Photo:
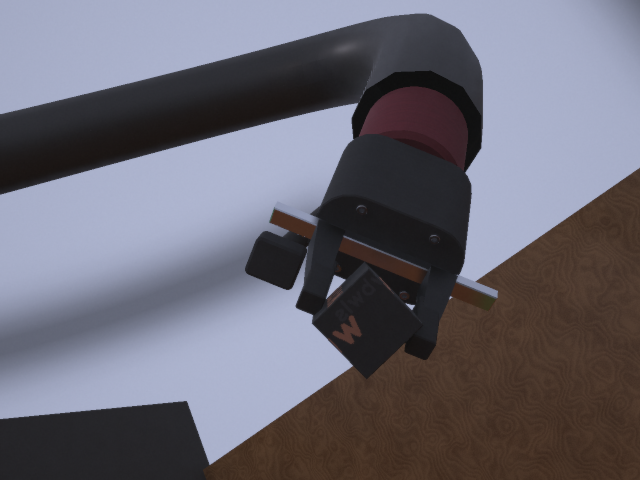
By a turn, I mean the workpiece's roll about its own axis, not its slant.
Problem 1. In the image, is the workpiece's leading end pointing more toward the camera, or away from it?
Toward
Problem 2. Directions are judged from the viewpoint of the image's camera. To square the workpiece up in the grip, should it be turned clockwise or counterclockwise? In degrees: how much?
Counterclockwise, 24°
